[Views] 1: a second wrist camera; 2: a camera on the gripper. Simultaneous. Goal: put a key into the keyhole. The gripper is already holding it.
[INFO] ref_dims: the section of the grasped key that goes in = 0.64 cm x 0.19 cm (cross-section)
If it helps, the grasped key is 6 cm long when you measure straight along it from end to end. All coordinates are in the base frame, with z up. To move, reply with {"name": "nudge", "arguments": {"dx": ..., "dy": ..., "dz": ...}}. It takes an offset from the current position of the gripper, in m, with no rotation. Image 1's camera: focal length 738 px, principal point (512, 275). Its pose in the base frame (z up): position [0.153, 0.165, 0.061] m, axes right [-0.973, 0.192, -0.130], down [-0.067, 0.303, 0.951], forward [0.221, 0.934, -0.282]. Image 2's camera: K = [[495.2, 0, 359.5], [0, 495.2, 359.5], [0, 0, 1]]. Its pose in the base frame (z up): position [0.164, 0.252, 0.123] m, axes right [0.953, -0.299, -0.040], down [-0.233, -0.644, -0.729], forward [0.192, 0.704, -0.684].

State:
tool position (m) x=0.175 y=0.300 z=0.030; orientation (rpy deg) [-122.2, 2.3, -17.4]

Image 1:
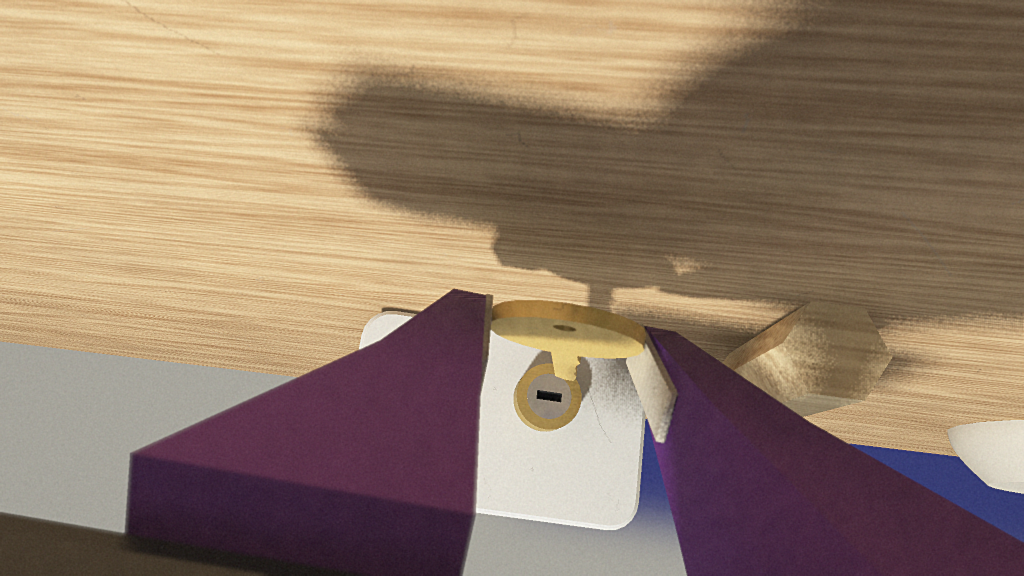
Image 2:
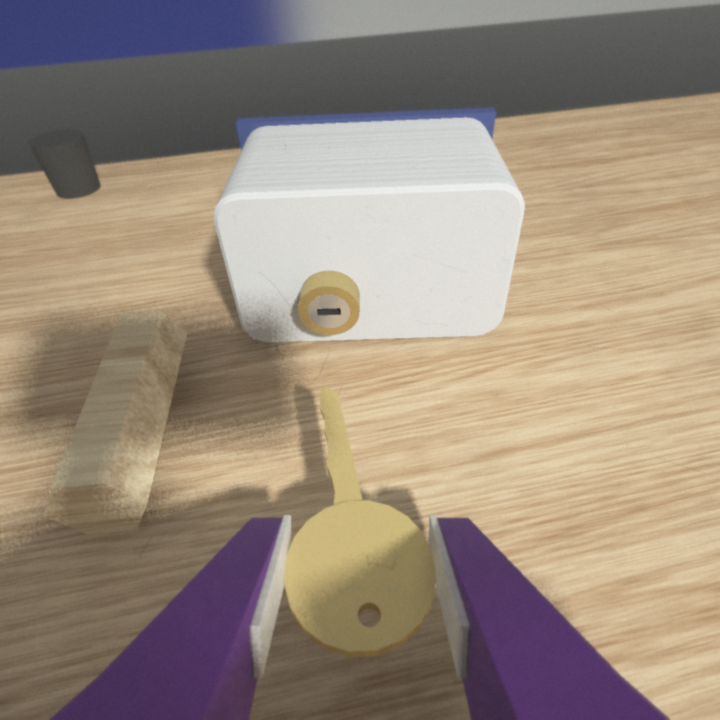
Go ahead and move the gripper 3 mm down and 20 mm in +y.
{"name": "nudge", "arguments": {"dx": 0.000, "dy": 0.020, "dz": -0.003}}
